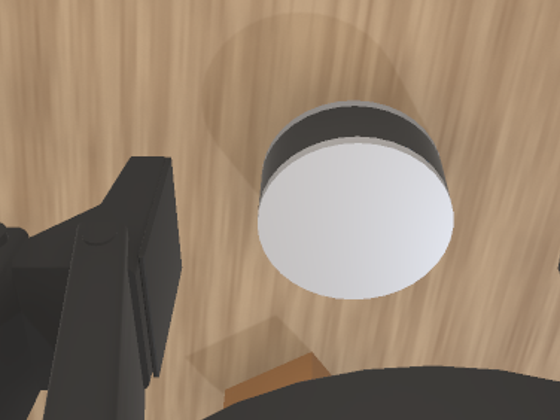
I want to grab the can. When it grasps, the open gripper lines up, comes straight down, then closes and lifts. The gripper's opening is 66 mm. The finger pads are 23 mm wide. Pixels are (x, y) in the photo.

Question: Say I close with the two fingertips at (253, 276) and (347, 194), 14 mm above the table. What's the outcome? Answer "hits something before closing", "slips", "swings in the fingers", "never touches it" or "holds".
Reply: hits something before closing
